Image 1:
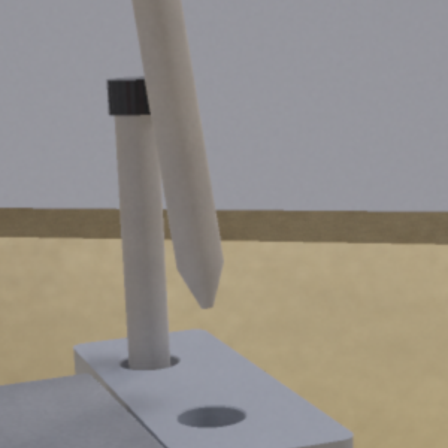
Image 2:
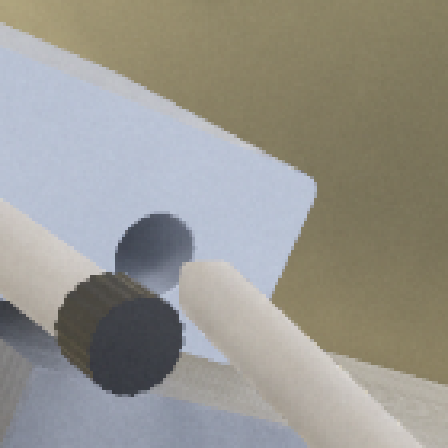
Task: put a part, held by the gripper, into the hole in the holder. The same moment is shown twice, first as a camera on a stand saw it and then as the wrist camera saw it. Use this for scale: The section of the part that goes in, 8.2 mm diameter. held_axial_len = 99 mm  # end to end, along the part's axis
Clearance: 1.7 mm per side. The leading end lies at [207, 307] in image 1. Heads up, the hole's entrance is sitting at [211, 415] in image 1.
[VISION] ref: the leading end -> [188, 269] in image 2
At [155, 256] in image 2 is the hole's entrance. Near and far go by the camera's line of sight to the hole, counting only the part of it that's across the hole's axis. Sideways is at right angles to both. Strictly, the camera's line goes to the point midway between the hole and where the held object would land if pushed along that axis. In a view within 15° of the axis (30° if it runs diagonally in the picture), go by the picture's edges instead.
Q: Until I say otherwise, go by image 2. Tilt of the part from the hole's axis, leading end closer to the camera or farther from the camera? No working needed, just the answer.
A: farther
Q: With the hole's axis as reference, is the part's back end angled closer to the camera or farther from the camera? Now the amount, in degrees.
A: closer, 7°
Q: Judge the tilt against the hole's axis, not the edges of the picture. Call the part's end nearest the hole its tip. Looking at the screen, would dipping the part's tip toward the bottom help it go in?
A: Yes
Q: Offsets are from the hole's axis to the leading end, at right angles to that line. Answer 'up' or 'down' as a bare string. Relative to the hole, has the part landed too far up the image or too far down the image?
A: up
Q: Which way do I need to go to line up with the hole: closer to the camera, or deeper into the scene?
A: Deeper into the scene.
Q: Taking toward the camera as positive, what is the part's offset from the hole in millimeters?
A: 7.3 mm
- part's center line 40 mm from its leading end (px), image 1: [169, 75]
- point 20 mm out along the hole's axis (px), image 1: [206, 301]
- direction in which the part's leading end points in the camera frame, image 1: [0.16, 0.98, 0.11]
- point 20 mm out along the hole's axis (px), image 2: [236, 310]
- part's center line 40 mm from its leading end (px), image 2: [328, 410]
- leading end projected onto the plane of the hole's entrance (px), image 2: [120, 225]
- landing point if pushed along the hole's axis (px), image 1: [211, 402]
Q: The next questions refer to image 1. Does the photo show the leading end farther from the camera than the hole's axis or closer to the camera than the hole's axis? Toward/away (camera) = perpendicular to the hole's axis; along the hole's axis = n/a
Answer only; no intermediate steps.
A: farther
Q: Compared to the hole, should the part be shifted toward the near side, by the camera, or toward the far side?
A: Toward the near side, 7.3 mm.
